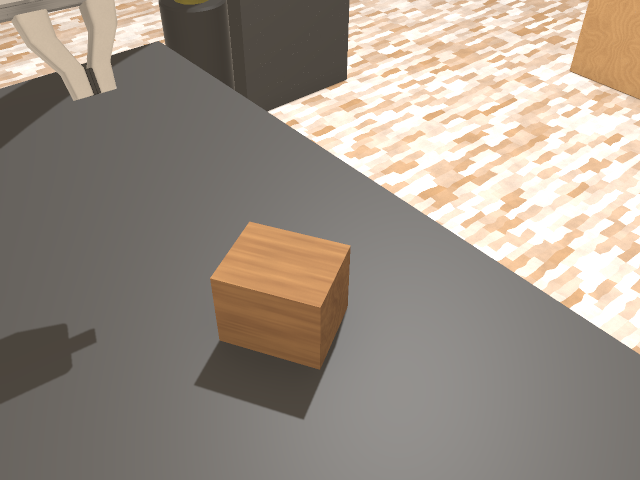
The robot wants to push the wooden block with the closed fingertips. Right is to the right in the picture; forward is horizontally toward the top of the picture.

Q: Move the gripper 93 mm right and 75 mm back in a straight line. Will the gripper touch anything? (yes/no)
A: no
